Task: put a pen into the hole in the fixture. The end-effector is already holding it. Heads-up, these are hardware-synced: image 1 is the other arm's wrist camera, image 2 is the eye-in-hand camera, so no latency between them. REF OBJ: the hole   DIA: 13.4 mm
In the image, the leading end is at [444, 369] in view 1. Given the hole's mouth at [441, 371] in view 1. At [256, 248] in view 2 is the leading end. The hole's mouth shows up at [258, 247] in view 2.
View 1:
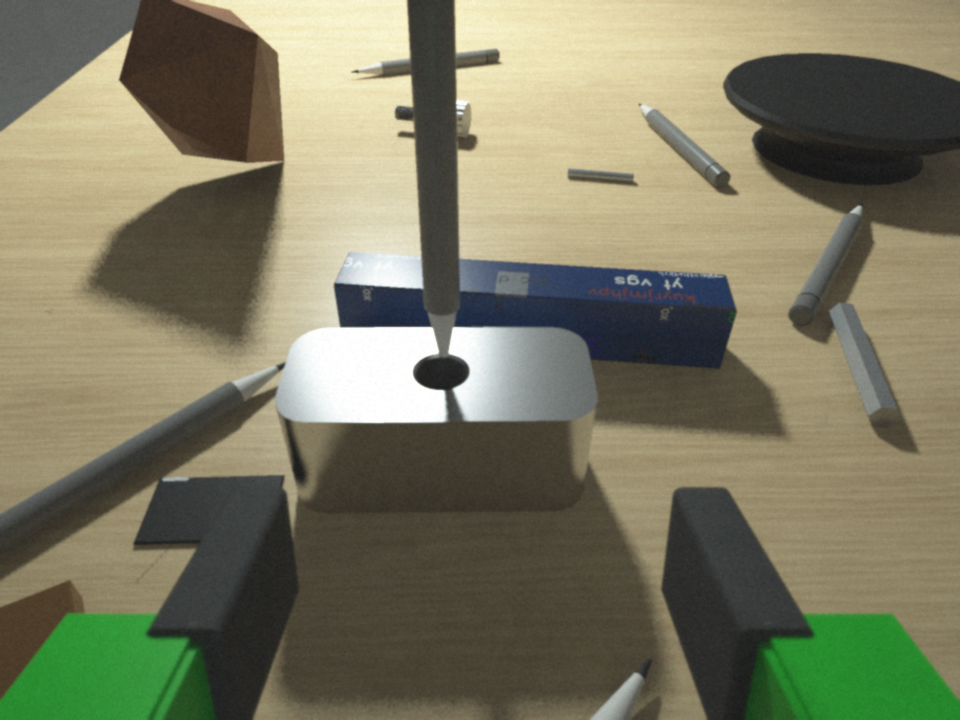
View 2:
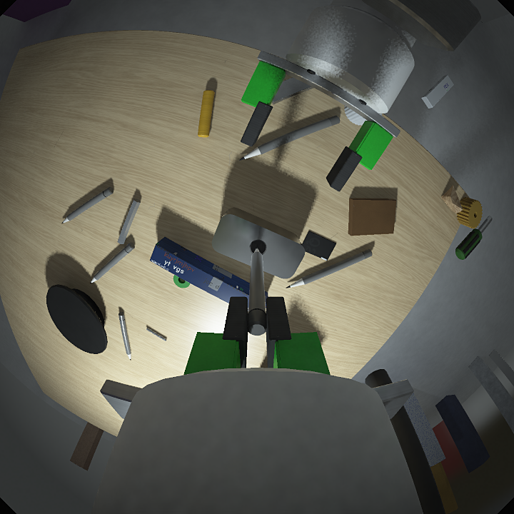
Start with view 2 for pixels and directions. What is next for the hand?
It's lined up and straight, so slide it straight in.
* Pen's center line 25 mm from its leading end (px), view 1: [441, 289]
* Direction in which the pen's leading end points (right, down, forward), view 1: [-0.01, 0.77, 0.64]
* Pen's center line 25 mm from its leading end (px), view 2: [256, 259]
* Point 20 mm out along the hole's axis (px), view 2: [258, 256]
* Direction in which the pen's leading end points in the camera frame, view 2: [0.00, -0.38, 0.93]
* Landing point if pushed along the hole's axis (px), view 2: [256, 247]
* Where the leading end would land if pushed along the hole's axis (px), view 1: [444, 369]
